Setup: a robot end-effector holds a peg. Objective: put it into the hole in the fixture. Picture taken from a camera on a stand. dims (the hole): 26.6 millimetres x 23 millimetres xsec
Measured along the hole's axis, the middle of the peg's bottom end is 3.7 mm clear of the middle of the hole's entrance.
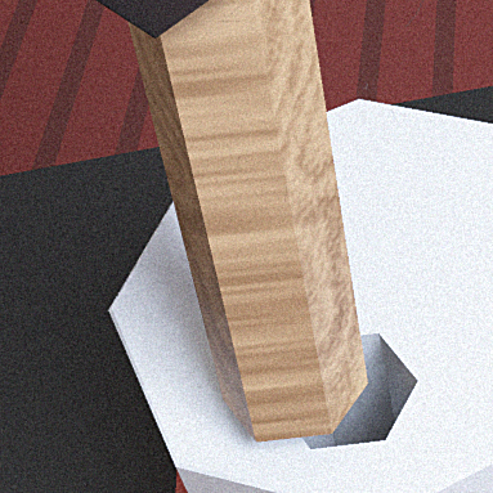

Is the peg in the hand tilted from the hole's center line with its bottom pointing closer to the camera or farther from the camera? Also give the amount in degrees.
Closer, 13 degrees
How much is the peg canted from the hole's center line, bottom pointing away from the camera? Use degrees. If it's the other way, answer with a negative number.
-13
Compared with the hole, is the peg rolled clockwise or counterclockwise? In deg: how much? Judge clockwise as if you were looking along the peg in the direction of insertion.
0 degrees
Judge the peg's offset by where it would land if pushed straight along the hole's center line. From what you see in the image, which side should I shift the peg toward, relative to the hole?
The right
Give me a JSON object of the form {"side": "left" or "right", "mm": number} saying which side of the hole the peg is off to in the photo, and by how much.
{"side": "left", "mm": 8.7}
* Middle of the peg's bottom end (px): (295, 391)
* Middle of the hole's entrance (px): (345, 389)
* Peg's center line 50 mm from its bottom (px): (249, 164)
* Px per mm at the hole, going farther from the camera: 4.6
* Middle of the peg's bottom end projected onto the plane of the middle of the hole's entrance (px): (298, 402)
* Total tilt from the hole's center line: 13 degrees
